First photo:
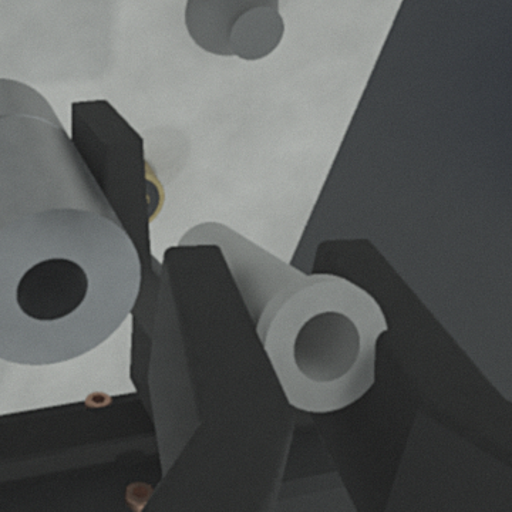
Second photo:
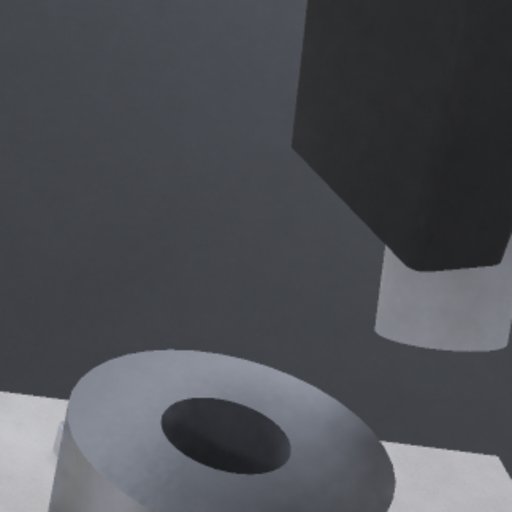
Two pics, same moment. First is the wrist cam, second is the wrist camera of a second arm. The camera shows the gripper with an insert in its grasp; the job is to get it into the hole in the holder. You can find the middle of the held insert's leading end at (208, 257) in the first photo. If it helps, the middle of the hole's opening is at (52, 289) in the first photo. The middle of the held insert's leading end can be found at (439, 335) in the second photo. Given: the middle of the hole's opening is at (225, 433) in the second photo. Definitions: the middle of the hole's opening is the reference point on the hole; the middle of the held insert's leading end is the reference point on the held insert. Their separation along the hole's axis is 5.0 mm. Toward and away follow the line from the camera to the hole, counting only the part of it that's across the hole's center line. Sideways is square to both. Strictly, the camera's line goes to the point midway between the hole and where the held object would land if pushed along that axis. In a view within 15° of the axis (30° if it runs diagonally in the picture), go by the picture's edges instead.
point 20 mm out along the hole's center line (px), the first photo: (98, 404)
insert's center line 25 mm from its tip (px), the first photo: (311, 334)
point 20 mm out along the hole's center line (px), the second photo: (300, 176)
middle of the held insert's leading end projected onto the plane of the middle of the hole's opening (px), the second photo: (416, 389)
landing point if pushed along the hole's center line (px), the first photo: (192, 235)
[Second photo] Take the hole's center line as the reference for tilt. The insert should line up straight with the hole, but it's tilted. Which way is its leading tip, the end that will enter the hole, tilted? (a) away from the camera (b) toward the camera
b
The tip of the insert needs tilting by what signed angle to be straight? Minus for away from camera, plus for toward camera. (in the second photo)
-13°
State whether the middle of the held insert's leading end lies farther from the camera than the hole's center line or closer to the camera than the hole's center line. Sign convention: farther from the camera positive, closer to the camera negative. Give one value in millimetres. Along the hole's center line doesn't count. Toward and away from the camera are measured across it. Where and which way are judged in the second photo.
15.0
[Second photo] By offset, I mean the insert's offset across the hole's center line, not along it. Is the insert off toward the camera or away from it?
away
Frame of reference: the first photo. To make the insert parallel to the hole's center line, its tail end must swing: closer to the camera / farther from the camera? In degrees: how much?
farther, 16°
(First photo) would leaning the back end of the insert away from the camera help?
yes
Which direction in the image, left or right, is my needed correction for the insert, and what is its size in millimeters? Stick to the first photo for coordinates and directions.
Left, 18.5 mm
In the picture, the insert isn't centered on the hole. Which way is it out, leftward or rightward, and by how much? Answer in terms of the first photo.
Rightward, 18.5 mm
